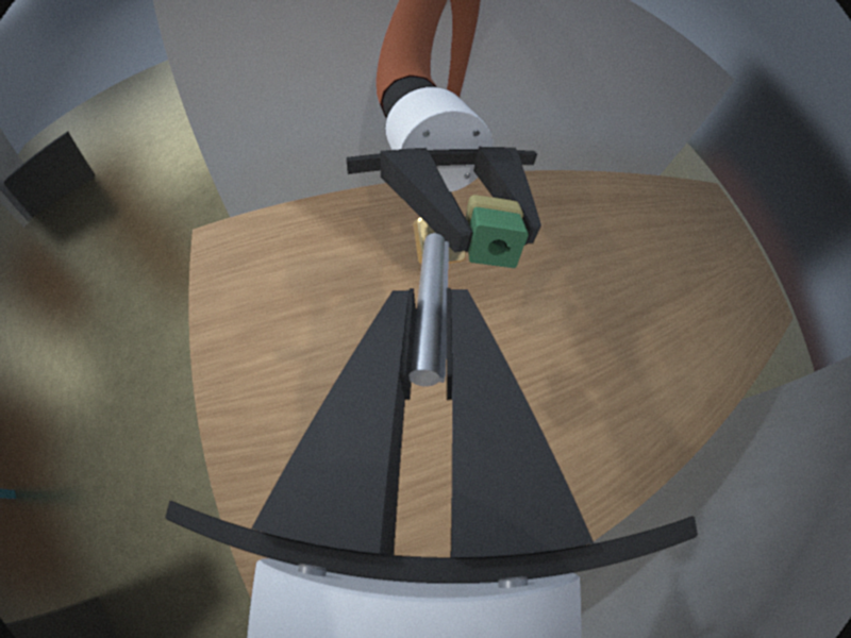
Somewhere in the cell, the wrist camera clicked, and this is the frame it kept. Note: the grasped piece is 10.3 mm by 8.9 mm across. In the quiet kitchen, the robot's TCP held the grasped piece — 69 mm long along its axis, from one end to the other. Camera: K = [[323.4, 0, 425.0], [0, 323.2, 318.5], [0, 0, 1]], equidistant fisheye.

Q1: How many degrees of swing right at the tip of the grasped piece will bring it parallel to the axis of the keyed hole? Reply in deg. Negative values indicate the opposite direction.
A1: -1

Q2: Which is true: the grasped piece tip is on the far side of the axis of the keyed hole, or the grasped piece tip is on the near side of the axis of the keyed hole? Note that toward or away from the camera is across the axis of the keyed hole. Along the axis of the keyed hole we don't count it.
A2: near side

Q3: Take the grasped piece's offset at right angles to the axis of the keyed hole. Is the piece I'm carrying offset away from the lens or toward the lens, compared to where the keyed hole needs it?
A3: It's offset toward the lens.

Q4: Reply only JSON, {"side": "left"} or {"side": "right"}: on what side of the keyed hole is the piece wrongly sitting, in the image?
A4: {"side": "left"}

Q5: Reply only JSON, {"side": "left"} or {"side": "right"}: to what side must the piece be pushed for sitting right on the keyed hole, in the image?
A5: {"side": "right"}

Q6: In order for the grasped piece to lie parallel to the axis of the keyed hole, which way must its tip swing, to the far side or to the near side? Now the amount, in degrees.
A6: near side, 1 degree
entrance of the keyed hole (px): x=497, y=247
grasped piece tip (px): x=434, y=242
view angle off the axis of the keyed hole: 36 degrees
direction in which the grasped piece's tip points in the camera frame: [0.06, -0.72, 0.69]
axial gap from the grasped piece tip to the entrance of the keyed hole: 7.7 mm
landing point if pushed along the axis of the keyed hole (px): x=435, y=232
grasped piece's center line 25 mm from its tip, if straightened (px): x=433, y=278
